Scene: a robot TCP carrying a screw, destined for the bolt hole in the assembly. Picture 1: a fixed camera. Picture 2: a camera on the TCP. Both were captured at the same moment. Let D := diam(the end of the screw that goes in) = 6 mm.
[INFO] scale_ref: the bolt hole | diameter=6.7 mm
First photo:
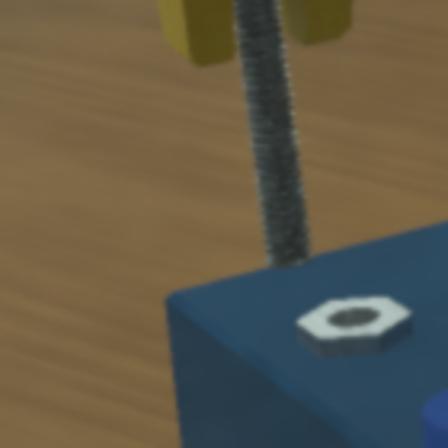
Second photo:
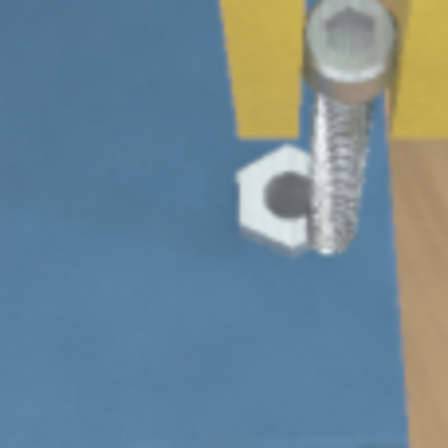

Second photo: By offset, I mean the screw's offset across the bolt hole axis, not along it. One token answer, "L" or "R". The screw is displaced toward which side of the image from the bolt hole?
R
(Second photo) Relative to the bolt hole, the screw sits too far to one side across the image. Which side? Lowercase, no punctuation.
right
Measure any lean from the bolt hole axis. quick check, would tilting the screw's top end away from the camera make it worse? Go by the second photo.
no
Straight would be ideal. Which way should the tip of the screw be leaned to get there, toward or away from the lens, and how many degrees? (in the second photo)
Toward the lens, 5°
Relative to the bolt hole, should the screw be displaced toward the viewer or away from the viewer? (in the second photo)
Away from the viewer
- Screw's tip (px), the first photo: (290, 262)
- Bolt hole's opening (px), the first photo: (353, 317)
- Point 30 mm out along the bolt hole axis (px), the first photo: (330, 81)
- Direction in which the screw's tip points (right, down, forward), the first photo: [0.11, 0.98, 0.14]
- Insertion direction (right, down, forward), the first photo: [0.07, 0.98, 0.21]
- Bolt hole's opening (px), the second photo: (290, 195)
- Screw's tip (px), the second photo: (330, 232)
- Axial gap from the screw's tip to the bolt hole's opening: 6 mm
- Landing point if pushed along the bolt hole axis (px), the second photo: (327, 257)
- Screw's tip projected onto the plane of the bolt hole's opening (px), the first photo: (294, 305)
